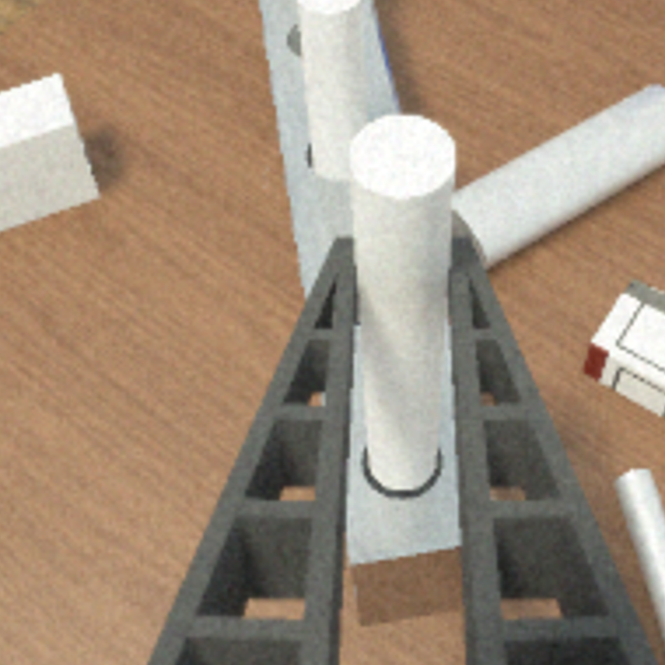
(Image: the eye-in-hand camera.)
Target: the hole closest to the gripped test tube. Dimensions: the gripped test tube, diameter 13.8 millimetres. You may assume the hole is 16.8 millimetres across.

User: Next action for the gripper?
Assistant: It's lined up and straight, so guide it straight in.

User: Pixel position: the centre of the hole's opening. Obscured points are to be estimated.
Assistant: (401, 462)

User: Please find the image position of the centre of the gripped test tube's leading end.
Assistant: (402, 461)

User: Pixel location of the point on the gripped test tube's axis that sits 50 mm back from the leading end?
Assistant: (402, 339)

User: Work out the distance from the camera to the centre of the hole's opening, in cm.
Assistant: 22.7 cm

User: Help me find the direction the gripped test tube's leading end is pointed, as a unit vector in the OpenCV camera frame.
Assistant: [0.00, 0.56, 0.83]

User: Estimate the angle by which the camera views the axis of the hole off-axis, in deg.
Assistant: 24°

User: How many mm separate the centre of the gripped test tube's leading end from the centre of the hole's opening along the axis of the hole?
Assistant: 1 mm

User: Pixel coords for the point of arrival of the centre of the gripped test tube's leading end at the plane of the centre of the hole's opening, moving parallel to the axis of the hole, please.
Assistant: (402, 464)

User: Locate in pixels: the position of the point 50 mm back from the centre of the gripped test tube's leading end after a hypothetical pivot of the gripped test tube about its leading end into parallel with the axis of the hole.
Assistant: (402, 339)
